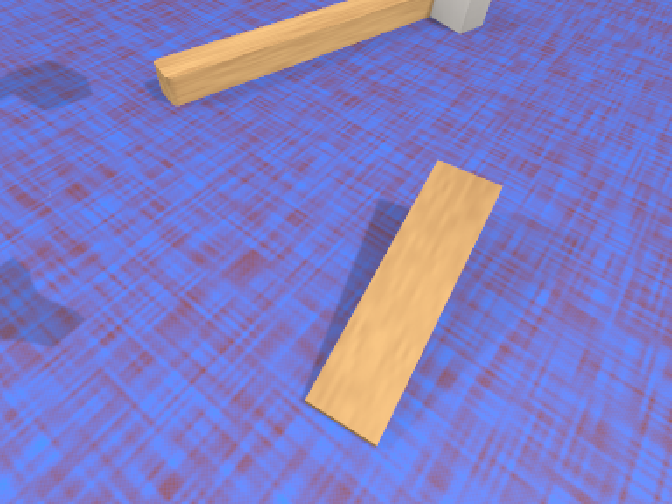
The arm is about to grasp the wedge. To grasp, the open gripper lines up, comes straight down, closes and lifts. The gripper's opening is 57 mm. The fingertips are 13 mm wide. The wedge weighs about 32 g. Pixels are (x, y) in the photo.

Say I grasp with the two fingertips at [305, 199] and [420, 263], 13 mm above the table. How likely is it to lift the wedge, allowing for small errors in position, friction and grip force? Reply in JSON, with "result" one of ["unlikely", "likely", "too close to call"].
{"result": "unlikely"}
